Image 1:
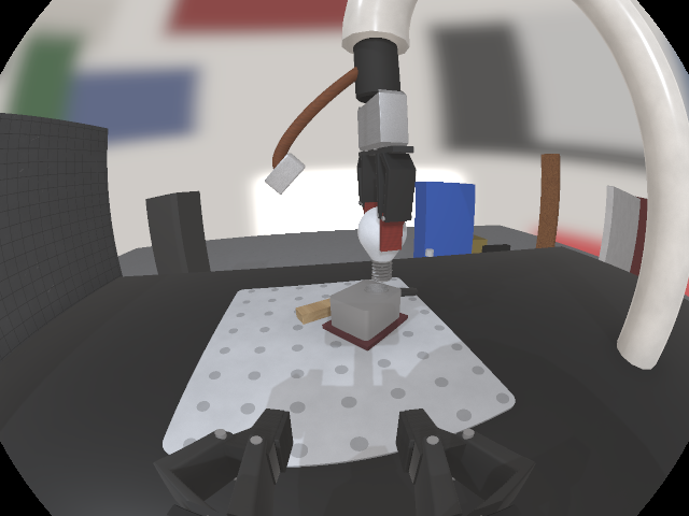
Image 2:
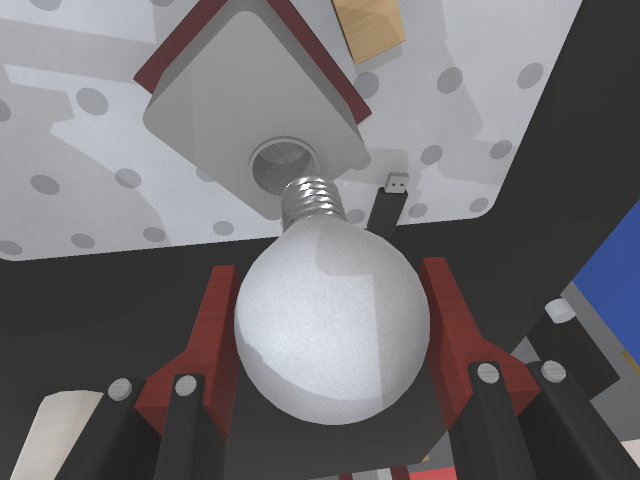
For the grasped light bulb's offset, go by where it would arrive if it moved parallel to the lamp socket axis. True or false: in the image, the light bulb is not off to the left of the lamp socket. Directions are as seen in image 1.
True

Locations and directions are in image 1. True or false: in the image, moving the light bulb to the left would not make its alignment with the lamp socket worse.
True

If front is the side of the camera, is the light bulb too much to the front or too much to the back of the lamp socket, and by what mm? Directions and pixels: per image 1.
Too much to the back, 12.1 mm.
